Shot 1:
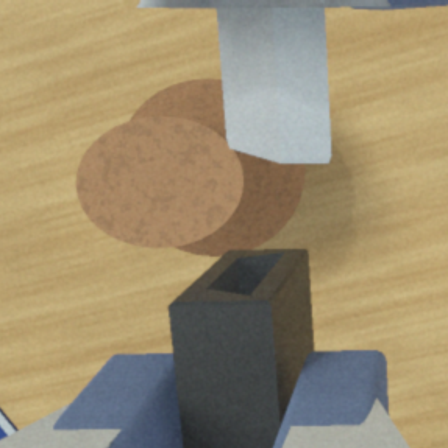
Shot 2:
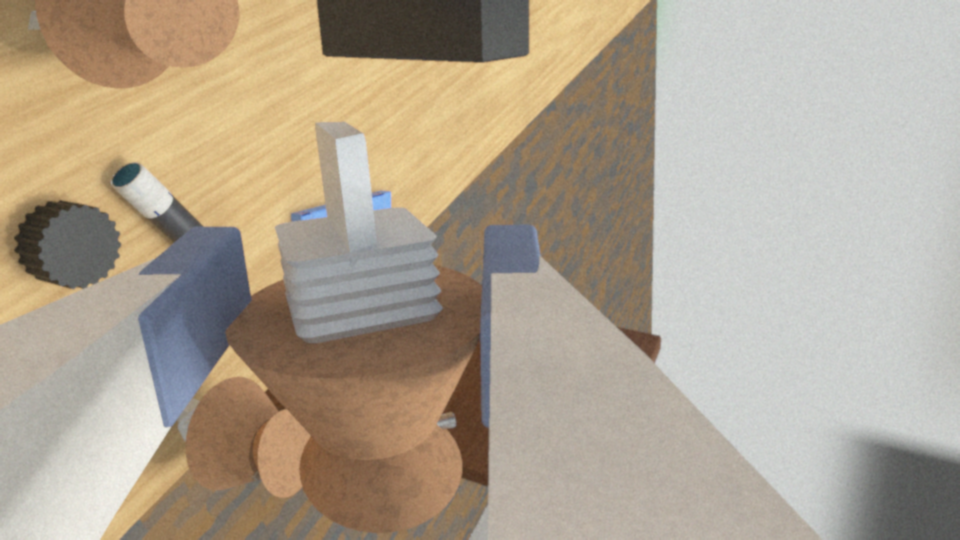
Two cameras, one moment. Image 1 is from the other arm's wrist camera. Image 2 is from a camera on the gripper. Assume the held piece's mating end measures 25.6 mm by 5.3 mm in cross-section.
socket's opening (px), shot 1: (246, 272)
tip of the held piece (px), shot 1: (271, 153)
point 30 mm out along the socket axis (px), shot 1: (224, 8)
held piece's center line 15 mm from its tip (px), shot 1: (263, 35)
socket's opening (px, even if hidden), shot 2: (421, 56)
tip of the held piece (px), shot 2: (339, 128)
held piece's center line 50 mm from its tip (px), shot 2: (370, 384)
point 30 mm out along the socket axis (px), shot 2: (432, 244)
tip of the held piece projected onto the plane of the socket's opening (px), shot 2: (331, 54)
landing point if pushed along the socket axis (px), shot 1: (277, 244)

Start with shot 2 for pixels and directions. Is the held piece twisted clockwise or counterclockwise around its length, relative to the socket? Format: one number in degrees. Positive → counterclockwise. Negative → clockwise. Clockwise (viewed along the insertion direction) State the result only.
32

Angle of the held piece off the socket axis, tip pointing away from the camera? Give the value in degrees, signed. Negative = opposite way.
2

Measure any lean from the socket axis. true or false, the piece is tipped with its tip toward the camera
false

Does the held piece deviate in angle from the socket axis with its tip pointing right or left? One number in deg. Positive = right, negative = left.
-1

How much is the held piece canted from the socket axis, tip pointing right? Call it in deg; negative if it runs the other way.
-1

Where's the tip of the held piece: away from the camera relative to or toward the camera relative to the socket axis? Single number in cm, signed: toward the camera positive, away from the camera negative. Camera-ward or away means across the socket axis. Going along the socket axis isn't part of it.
-1.30

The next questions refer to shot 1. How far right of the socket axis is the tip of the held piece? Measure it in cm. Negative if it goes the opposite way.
0.43

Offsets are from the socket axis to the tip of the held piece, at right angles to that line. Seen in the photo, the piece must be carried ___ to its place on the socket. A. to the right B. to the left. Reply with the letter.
B
